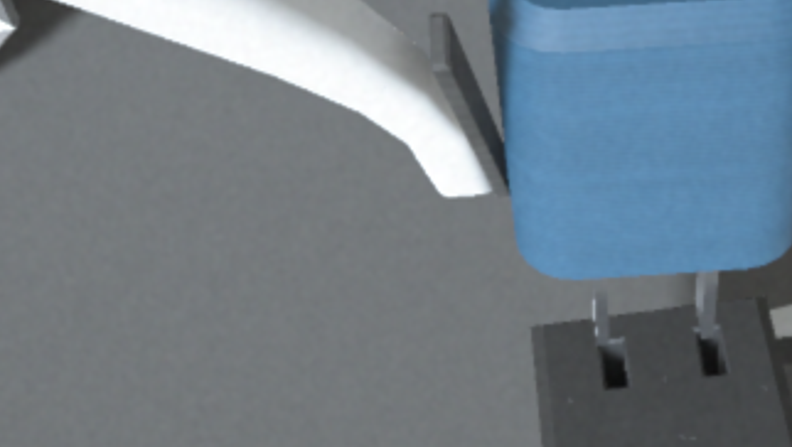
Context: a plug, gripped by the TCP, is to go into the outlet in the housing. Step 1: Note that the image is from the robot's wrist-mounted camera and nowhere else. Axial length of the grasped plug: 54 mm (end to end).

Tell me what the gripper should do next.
Swing the plug's rear end 3 degrees to the left and 5 degrees further from the camera, pivoting on its tip. Twist it 2 degrees anticlockwise, as seen from its rear end. Shift the plug 1.0 mm to the right and 1.9 mm further from the camera. Then push it straight in.

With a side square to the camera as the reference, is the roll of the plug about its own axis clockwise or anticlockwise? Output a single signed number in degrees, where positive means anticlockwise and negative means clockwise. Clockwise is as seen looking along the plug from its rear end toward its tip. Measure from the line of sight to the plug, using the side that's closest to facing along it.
6

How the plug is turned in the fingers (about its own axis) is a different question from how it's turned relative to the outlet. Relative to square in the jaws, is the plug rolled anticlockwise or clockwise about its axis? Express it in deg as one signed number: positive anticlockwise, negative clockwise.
2
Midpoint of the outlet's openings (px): (663, 357)
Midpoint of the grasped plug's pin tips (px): (652, 323)
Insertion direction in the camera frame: [0.08, 0.61, 0.79]
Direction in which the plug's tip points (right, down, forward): [0.03, 0.55, 0.84]
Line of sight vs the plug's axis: 37 degrees
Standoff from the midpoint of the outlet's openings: 8.9 mm
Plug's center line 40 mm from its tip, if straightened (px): (632, 53)
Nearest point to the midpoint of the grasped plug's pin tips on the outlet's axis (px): (659, 310)
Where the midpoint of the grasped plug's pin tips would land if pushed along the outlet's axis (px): (656, 369)
